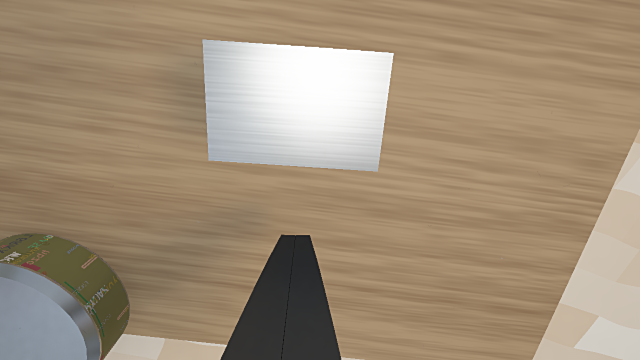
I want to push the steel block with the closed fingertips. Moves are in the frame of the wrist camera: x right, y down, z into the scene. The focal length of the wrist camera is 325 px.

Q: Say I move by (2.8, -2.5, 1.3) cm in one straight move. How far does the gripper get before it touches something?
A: All the way
